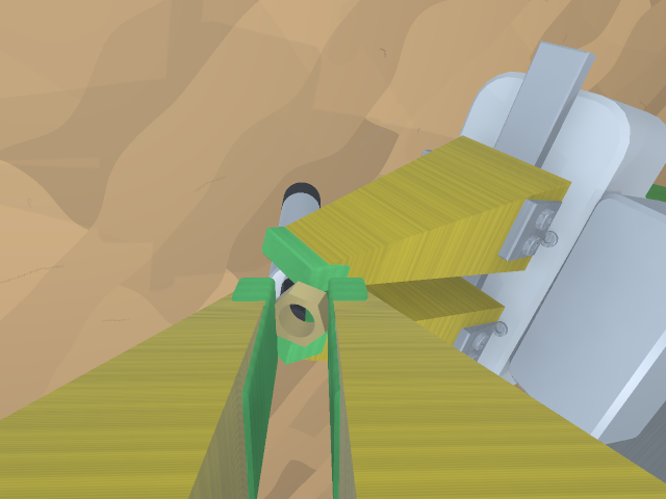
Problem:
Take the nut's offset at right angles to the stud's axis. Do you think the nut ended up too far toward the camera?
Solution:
Yes

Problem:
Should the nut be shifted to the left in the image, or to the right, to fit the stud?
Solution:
It should be shifted to the left.

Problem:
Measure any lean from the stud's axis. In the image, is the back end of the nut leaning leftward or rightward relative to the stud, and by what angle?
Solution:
Leftward, 19°

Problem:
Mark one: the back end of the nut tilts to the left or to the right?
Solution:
left
